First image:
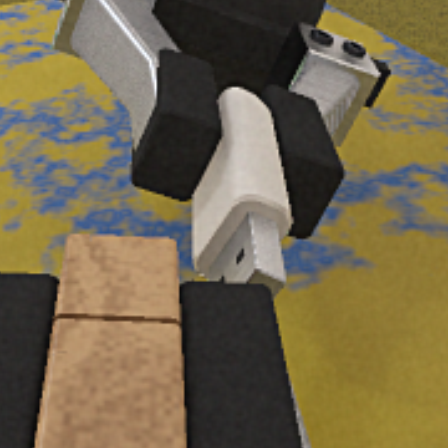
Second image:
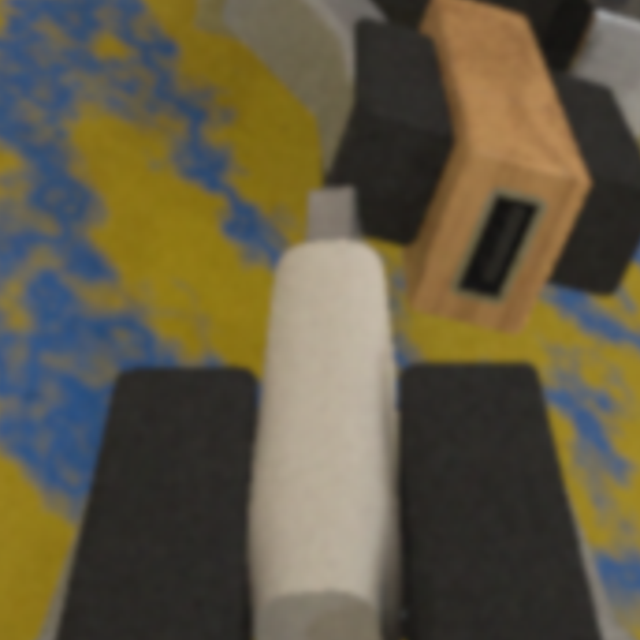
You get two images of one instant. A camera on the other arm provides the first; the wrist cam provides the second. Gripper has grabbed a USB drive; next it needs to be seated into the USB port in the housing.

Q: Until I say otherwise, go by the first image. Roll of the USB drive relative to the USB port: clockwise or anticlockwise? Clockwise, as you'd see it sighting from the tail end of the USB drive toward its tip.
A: anticlockwise

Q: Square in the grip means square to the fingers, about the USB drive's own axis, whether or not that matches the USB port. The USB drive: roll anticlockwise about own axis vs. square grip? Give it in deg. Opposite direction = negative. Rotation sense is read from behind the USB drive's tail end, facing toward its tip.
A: 6

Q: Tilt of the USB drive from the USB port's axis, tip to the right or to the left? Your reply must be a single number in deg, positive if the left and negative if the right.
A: 2

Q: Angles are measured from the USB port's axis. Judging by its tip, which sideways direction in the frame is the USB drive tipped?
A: Left

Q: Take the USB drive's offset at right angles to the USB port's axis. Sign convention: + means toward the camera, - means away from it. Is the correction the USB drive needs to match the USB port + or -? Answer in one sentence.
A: The correction is +.

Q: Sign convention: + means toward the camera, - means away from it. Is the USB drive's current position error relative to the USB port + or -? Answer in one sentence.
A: The error is -.

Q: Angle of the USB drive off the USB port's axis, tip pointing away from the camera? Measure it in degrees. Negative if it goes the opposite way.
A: 0

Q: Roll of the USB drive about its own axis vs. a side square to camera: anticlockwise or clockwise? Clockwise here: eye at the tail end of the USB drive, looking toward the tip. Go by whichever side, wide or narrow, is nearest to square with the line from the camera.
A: anticlockwise
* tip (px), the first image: [248, 307]
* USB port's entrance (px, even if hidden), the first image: [118, 301]
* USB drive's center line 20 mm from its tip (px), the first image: [238, 210]
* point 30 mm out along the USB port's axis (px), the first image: [125, 164]
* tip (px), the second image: [338, 239]
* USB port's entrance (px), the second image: [497, 247]
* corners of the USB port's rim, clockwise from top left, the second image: [496, 193], [540, 204], [498, 299], [455, 288]
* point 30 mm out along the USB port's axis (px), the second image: [551, 473]
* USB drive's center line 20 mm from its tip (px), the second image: [333, 376]
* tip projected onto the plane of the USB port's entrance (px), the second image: [338, 226]
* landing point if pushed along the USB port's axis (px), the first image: [250, 320]
